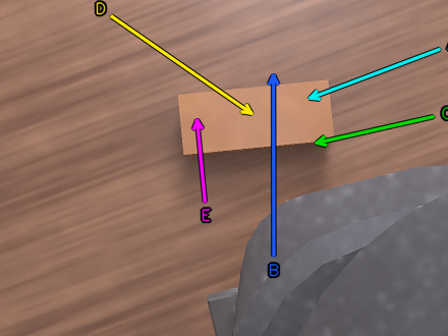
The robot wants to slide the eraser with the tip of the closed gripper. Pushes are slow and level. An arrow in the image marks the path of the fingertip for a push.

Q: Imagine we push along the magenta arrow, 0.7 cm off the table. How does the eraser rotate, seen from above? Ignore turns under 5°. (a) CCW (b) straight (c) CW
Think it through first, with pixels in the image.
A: The push goes from (205, 201) to (197, 120).
In the image, it goes mostly up.
The center of mass is at (255, 119).
The push's line passes left of the center of mass.
Pushing up, left of the center of mass, turns it clockwise.
Answer: c
